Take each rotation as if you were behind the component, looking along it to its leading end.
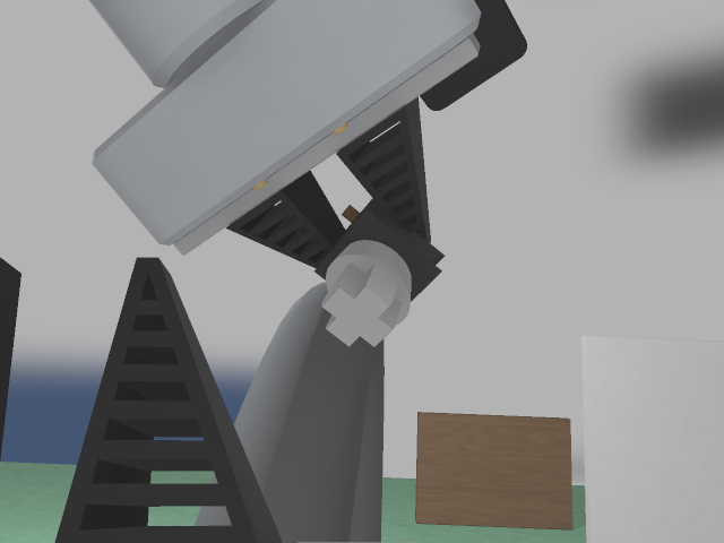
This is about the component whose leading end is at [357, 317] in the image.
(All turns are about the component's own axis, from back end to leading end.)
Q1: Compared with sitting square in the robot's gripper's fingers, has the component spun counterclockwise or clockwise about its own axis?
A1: Clockwise
